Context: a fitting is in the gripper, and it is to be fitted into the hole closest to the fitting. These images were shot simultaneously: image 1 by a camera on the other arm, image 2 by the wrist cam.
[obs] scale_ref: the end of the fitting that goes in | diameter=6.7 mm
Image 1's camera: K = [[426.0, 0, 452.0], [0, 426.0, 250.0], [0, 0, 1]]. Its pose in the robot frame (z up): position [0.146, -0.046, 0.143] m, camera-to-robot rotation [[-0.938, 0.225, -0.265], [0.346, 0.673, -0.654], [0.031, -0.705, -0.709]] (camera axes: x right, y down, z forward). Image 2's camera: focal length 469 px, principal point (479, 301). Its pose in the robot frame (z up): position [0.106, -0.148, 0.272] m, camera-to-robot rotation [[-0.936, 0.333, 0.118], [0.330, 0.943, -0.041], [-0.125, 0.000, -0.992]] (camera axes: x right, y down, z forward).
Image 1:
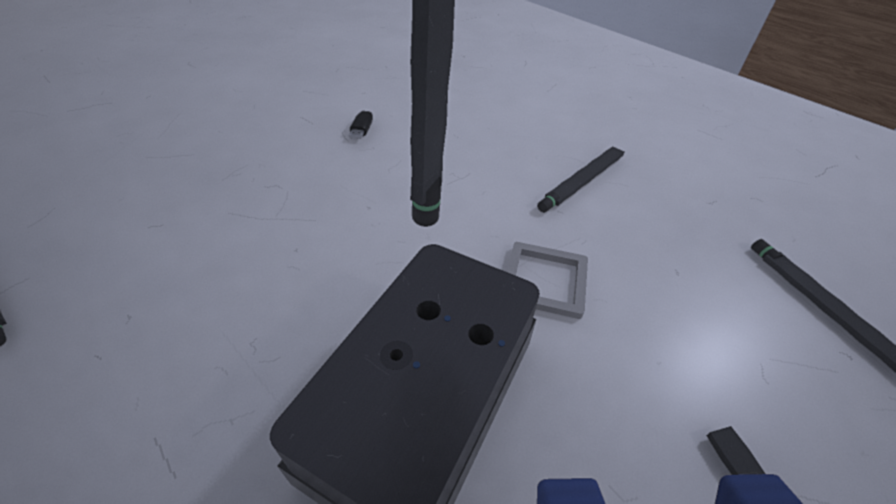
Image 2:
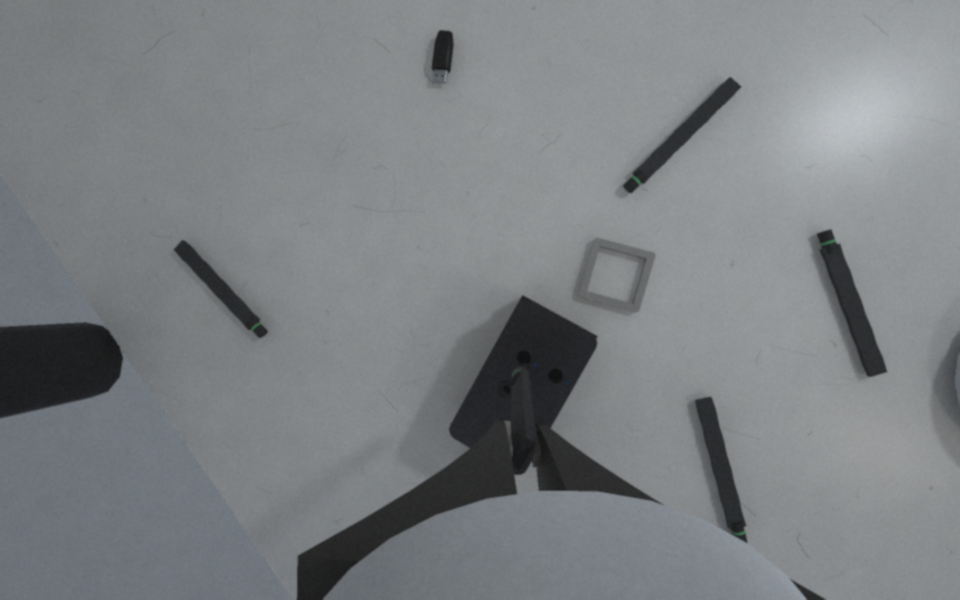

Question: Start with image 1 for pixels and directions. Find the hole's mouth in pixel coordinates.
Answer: (428, 310)
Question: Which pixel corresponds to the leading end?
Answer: (425, 217)
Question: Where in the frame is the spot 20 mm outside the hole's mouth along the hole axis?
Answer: (427, 266)
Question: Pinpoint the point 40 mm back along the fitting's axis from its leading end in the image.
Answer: (432, 54)
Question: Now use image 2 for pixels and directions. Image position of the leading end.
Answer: (520, 374)
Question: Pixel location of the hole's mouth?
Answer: (523, 358)
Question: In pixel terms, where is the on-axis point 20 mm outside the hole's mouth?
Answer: (522, 363)
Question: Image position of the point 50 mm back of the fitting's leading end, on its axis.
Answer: (521, 414)
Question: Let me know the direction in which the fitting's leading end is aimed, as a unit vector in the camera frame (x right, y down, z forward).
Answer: [0.08, -0.10, 0.99]
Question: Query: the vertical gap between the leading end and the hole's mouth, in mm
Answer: 39.9 mm
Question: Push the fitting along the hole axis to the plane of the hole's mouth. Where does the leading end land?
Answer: (523, 362)
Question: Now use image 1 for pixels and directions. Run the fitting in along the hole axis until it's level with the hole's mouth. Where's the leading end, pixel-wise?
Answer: (427, 315)
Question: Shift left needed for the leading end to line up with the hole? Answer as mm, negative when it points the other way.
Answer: -0.4
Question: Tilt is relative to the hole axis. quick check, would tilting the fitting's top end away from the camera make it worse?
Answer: no
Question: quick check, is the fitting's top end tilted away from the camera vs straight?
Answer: no
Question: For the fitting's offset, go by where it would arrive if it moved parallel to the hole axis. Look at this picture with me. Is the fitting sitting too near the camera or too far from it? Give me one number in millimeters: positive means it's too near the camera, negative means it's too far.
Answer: +2.0 mm
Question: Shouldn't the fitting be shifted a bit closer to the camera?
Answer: No
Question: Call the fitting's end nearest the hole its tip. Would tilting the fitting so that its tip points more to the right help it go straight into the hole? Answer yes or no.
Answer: yes
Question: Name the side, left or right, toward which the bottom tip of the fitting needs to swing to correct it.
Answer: right
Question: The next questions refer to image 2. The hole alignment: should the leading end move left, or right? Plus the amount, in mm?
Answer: Right, 0.3 mm
